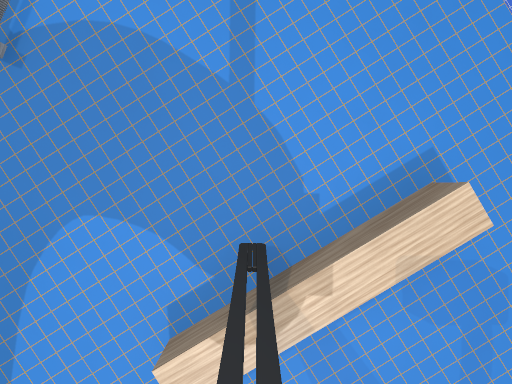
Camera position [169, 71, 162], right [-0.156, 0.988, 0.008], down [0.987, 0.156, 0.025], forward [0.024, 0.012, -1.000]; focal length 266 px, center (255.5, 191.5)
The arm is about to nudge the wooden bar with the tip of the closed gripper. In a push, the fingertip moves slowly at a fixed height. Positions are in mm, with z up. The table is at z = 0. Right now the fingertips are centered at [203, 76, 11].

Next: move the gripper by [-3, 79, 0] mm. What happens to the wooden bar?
It slides, and turns clockwise by about 10° (seen from above).
